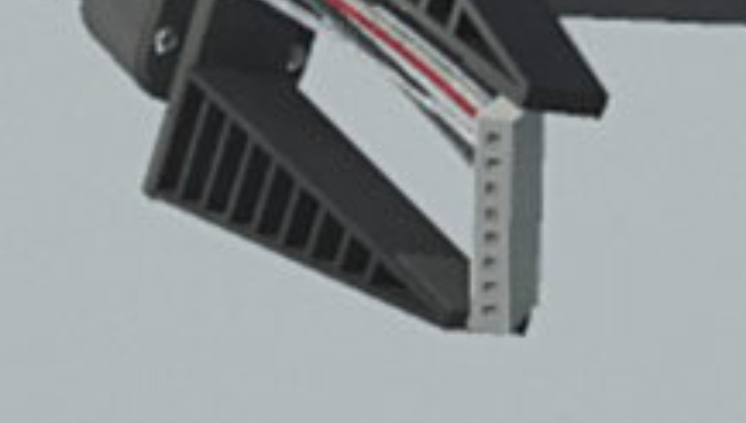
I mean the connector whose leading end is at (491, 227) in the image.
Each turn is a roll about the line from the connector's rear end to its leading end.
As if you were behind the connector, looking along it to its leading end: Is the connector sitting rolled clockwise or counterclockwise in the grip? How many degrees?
17° clockwise
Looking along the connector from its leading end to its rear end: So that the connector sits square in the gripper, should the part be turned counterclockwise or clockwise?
clockwise
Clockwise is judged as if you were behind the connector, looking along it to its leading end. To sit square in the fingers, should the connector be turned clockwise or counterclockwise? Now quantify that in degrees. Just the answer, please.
17° counterclockwise
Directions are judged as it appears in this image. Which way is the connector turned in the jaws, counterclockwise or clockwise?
counterclockwise
